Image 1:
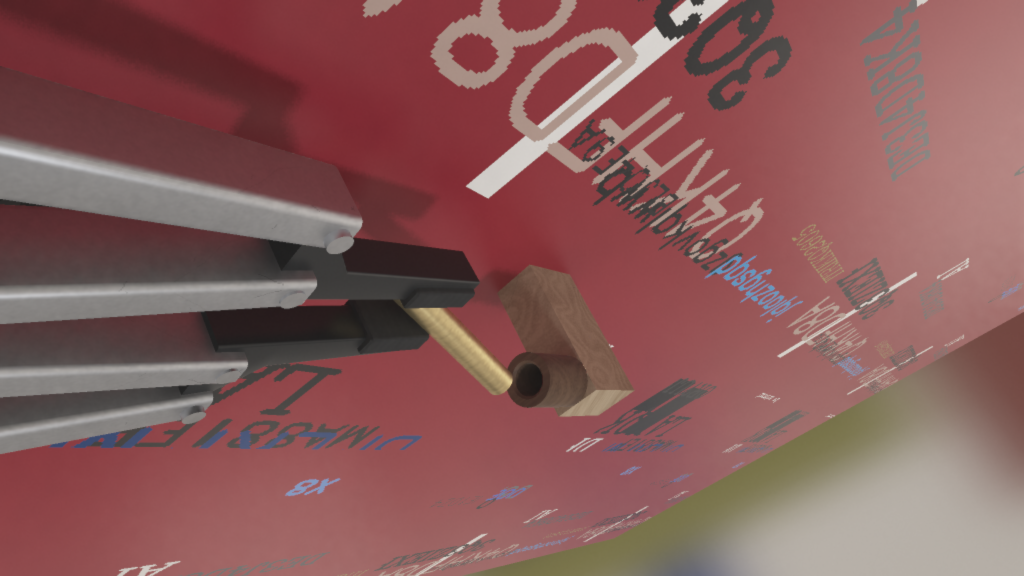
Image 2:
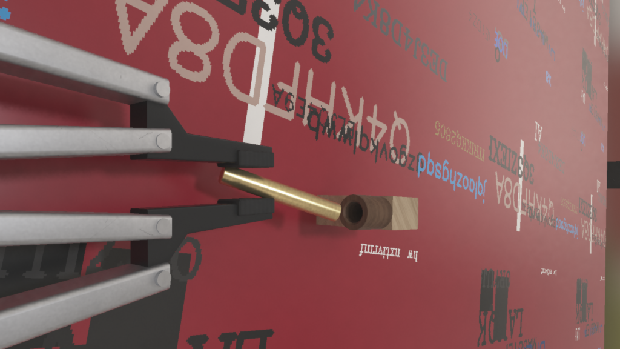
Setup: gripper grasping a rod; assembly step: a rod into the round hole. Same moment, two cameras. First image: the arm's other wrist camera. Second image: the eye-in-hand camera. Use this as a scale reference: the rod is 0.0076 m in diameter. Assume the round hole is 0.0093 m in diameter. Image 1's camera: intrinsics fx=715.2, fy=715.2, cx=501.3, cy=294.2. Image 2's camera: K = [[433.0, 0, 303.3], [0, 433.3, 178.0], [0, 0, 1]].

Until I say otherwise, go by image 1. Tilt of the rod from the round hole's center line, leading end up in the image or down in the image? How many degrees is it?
Down, 30°
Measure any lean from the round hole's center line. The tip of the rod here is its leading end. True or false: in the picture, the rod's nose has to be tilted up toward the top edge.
True
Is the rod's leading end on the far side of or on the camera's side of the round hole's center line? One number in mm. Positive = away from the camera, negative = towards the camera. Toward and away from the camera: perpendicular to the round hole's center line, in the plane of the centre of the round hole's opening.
-0.5
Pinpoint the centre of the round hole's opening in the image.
[527, 379]
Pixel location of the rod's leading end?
[500, 383]
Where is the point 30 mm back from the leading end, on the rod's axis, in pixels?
[435, 318]
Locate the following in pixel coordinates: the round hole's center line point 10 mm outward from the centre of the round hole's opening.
[505, 378]
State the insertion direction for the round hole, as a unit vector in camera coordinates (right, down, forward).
[0.62, 0.11, 0.78]
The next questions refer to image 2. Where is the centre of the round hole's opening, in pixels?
[352, 212]
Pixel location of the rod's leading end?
[337, 212]
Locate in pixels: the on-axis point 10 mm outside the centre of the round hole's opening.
[338, 212]
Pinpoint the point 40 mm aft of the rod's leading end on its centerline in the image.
[245, 181]
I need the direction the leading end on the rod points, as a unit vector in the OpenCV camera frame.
[0.89, 0.32, 0.33]
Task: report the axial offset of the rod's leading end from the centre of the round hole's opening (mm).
12.3 mm
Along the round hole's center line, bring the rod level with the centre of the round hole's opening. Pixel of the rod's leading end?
[355, 212]
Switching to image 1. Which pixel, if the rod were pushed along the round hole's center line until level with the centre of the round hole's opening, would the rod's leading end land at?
[528, 383]
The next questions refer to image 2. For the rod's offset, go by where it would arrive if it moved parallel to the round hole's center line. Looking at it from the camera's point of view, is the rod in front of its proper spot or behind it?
front
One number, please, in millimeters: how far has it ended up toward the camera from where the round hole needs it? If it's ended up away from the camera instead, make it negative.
+1.2 mm
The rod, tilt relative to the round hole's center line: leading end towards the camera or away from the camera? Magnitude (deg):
Towards, 25°
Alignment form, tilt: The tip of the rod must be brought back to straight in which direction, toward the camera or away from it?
The tip must be brought back 25° away from the camera.
